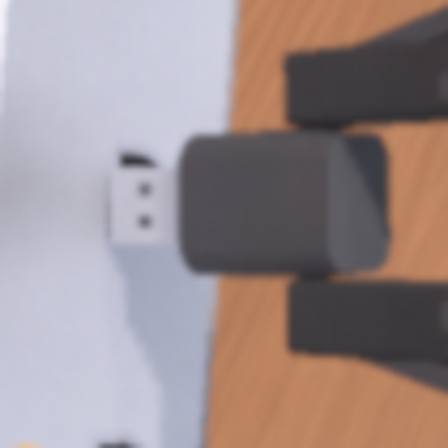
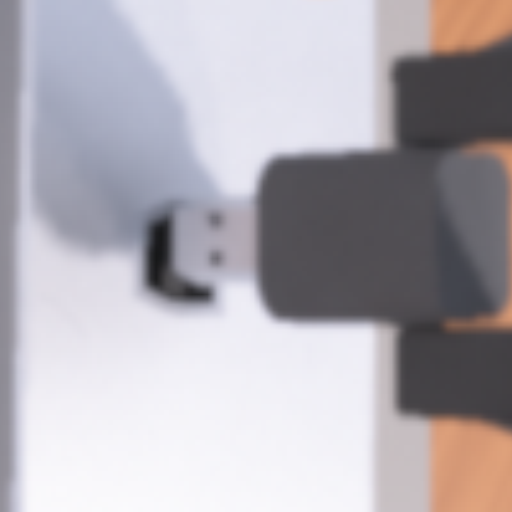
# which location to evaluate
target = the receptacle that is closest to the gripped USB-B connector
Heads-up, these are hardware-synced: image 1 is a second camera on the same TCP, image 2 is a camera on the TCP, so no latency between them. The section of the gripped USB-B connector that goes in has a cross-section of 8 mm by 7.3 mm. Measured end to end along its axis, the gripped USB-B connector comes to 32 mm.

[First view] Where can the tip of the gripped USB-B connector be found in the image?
(133,206)

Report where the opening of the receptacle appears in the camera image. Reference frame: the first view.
(139,191)

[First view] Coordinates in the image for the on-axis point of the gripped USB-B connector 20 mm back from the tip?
(267,204)

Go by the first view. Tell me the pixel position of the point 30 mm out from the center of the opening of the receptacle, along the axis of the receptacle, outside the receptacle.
(369,204)

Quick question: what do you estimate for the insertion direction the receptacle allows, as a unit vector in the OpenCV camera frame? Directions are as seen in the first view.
[-0.87, -0.05, 0.49]

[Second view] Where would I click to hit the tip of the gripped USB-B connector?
(202,240)

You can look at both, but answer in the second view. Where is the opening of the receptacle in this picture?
(179,258)

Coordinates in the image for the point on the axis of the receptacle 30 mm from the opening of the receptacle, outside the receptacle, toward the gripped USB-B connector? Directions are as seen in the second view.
(393,234)

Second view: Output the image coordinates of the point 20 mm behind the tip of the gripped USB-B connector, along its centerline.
(363,237)

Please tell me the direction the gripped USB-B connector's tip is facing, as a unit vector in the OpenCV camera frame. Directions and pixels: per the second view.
[-0.80, 0.00, 0.61]

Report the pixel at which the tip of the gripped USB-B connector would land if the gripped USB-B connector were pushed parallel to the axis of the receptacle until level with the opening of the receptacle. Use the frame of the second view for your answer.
(197,240)

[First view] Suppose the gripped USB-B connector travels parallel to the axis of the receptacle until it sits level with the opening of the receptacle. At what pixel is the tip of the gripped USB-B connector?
(127,205)

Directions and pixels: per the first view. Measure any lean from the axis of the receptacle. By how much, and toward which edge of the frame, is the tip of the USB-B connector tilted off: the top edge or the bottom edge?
3° toward the bottom edge

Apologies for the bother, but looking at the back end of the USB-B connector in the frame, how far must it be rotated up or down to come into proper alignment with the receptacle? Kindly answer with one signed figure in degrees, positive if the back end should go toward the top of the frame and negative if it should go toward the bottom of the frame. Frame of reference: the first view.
-3°

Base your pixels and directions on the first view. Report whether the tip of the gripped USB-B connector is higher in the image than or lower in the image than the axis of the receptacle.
lower

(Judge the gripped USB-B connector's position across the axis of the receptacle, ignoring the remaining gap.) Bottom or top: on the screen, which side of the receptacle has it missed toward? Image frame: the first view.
bottom

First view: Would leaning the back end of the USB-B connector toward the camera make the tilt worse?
Yes

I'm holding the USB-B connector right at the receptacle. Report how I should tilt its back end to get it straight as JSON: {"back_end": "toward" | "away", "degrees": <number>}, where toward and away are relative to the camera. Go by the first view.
{"back_end": "away", "degrees": 8}

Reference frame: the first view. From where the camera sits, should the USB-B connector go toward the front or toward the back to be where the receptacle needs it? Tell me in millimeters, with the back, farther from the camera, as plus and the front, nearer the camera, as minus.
+2.0 mm

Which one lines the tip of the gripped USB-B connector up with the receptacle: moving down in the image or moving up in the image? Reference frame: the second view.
down

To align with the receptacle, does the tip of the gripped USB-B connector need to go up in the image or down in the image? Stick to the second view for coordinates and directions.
down
